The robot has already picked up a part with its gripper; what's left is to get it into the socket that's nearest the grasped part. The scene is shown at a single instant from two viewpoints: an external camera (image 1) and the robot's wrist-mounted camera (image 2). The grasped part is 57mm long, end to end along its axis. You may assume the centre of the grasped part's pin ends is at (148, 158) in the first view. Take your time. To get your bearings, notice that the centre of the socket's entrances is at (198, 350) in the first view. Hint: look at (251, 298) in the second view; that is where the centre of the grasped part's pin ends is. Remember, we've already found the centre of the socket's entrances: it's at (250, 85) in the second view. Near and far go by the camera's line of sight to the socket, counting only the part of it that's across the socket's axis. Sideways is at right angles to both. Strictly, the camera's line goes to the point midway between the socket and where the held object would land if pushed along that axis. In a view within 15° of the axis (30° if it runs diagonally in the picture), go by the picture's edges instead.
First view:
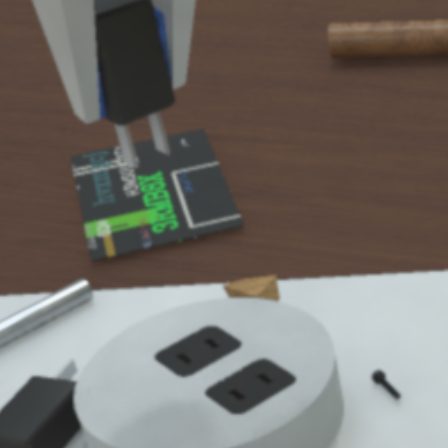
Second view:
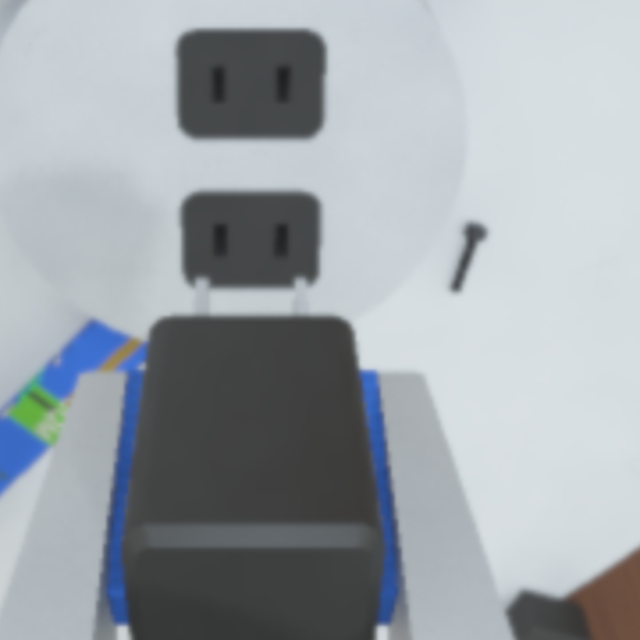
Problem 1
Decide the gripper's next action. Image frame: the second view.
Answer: It's lined up and straight, so push it straight in.
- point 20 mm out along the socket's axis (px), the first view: (187, 308)
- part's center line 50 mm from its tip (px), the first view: (112, 20)
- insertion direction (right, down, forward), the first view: [0.05, 0.80, 0.59]
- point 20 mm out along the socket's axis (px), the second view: (250, 122)
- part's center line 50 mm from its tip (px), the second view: (252, 561)
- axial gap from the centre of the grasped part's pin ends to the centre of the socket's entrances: 83.8 mm
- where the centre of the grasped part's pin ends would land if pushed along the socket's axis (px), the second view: (251, 84)
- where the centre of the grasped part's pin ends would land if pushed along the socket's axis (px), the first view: (198, 350)
